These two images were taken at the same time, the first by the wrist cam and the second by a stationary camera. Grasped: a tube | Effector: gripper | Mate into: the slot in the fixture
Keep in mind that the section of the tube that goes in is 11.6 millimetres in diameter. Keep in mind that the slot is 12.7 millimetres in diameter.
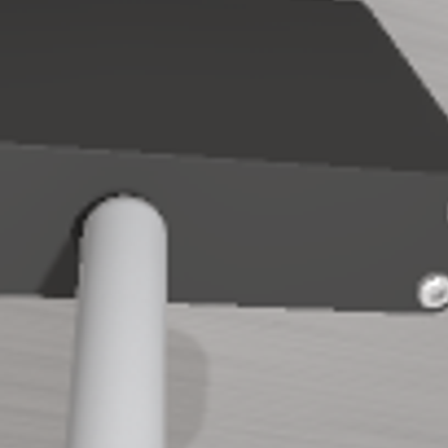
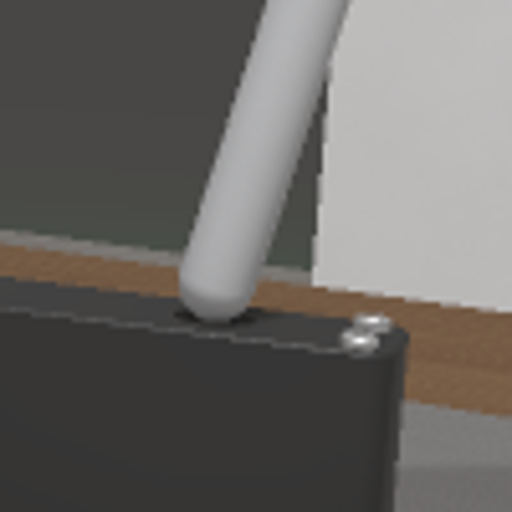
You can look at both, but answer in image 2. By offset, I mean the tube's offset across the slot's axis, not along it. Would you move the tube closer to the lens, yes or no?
No

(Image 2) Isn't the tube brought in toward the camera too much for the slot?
Yes

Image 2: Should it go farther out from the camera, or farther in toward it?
Farther out from the camera, 3 mm.

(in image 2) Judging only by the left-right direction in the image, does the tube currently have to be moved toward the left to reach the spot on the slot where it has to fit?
No

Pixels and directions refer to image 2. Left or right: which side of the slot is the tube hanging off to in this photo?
left

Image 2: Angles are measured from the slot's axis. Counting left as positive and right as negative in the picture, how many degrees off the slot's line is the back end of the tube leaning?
-13°
